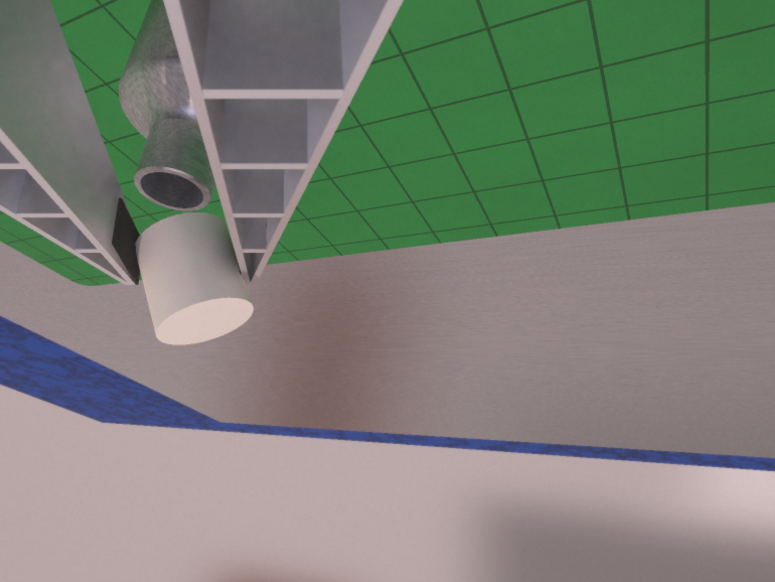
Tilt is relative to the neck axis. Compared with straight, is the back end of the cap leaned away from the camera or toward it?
Toward the camera

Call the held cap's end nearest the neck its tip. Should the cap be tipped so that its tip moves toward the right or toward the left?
Its tip should move toward the right.

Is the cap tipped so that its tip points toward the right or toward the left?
Its tip points toward the left.

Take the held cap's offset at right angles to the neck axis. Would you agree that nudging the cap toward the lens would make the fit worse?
No

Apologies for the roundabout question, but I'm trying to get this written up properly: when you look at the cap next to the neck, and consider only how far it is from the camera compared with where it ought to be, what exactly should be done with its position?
Move it closer to the camera

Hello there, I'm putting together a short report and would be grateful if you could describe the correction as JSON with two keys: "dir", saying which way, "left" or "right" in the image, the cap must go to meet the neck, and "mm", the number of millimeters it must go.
{"dir": "left", "mm": 5.7}

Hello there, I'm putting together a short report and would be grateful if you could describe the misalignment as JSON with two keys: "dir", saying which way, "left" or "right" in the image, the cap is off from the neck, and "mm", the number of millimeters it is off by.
{"dir": "right", "mm": 5.7}

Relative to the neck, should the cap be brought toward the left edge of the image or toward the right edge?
It should be brought toward the left edge.
